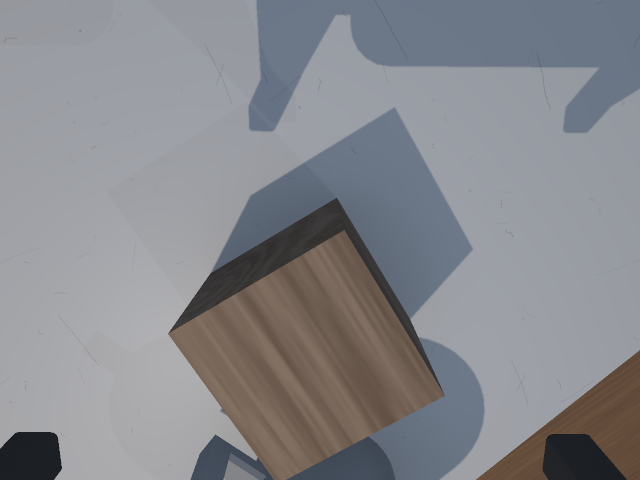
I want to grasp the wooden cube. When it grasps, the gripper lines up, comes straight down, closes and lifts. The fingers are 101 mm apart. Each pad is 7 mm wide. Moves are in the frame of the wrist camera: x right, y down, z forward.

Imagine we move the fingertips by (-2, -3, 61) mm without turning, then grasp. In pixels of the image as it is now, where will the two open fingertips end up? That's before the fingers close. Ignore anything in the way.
(150, 363) and (455, 364)

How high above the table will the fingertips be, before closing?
59 mm

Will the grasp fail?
No.

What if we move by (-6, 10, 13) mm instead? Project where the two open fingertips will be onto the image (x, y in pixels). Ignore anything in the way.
(62, 468) and (491, 469)
